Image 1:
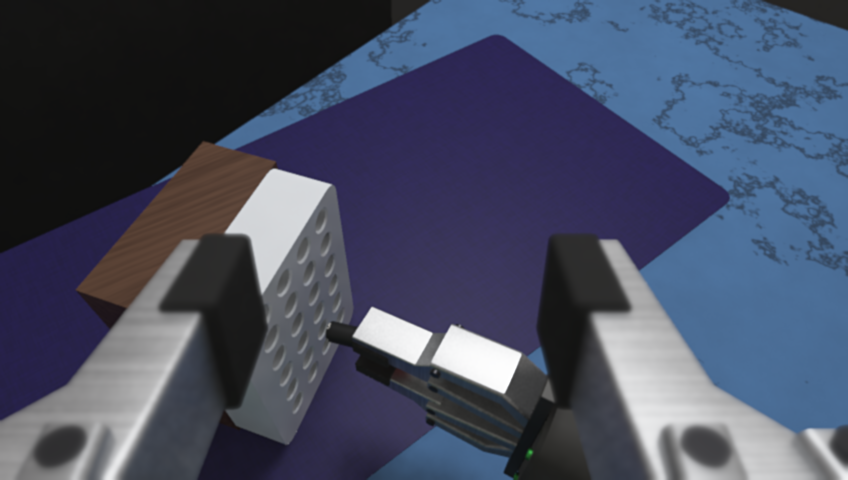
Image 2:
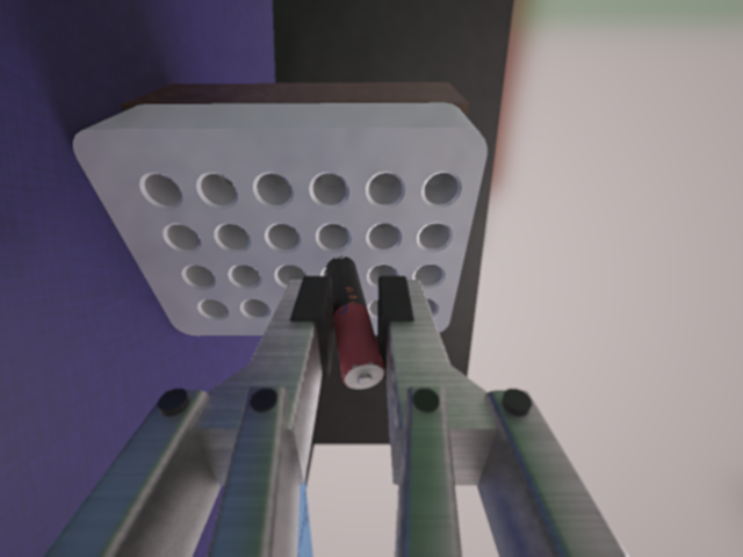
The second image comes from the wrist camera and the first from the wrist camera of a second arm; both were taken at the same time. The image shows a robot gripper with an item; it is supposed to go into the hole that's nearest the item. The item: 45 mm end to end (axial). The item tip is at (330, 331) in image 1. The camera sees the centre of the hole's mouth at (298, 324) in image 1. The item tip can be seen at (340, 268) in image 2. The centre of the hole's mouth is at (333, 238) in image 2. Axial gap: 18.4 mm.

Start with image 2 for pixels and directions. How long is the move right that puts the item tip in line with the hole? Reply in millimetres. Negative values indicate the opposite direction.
-3.9
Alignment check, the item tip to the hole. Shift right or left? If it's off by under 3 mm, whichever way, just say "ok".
Left
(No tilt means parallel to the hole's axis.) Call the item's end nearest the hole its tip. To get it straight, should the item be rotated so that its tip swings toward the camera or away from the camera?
Toward the camera
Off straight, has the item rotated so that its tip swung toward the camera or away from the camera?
Away from the camera
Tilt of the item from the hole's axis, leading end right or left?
Left
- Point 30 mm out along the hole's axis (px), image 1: (352, 342)
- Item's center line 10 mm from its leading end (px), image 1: (347, 335)
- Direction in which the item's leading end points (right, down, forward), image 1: [-0.93, -0.16, 0.34]
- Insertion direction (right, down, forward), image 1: [-0.94, -0.27, 0.18]
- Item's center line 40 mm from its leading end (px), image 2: (361, 363)
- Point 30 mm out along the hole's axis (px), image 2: (325, 290)
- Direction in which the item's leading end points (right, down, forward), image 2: [-0.19, -0.62, 0.76]
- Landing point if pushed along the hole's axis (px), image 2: (343, 238)
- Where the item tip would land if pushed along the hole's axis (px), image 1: (296, 320)
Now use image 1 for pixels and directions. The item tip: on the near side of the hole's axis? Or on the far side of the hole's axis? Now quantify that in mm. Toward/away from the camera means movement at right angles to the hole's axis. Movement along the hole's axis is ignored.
Near side, 3.6 mm
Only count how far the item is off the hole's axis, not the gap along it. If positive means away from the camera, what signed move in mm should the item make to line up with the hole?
+3.6 mm
